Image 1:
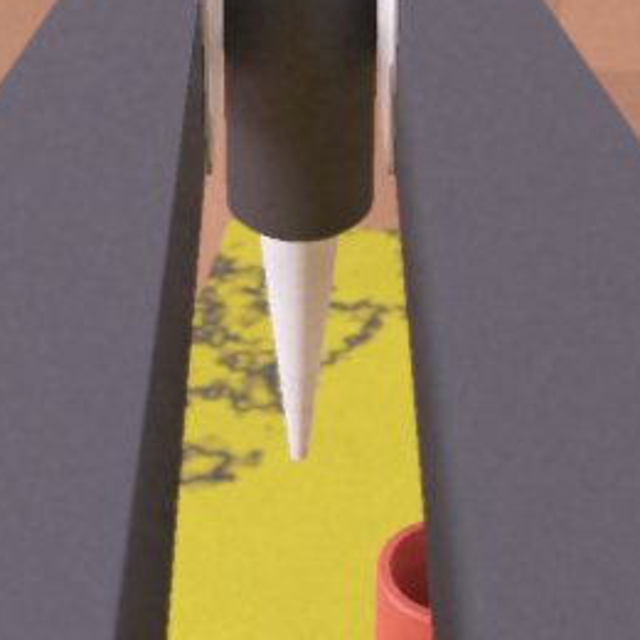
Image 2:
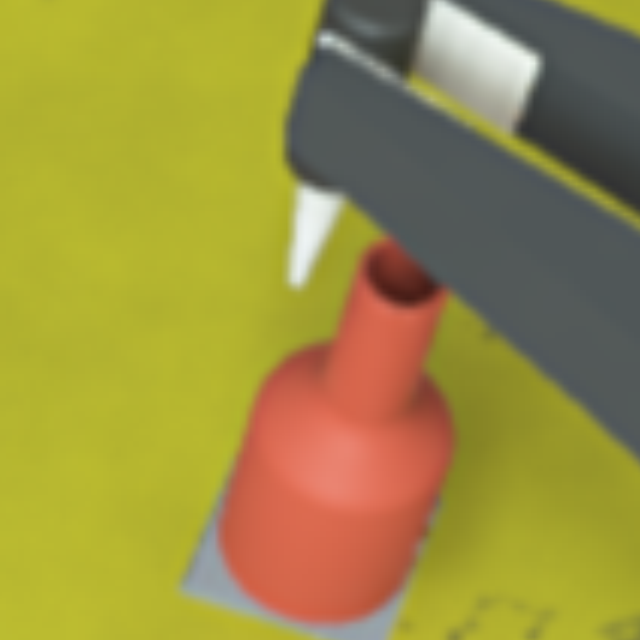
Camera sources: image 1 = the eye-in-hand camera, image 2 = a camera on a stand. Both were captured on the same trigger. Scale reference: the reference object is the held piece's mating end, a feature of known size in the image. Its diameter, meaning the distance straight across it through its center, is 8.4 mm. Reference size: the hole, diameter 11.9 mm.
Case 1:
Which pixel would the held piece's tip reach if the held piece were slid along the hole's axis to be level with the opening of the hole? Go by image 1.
(299, 492)

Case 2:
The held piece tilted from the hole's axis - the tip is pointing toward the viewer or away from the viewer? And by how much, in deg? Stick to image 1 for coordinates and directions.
0°

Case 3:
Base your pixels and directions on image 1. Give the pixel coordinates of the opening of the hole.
(448, 567)

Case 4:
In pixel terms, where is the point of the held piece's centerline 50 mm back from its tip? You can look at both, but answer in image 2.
(355, 78)

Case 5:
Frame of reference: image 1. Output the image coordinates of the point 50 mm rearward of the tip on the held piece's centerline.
(300, 32)

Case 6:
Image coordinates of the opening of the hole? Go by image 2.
(404, 274)

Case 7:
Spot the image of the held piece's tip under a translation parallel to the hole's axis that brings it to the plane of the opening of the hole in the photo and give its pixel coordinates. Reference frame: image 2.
(290, 299)

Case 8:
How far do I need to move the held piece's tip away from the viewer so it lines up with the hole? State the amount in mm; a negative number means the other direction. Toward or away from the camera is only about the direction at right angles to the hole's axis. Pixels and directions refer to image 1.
-9.8

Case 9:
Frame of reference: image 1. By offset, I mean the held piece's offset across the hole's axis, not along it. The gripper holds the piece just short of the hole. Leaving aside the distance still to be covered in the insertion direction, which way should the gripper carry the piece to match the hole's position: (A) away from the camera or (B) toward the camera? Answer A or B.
B

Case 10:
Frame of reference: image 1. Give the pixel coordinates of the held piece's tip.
(299, 455)

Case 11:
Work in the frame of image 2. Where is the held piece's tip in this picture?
(296, 280)

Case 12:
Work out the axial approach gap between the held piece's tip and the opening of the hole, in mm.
5.1 mm

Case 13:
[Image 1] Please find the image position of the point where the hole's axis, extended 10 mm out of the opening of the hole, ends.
(451, 490)

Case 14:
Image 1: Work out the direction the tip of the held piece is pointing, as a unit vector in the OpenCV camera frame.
[0.00, 0.91, 0.41]

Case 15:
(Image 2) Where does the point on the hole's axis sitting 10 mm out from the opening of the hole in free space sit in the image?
(417, 236)
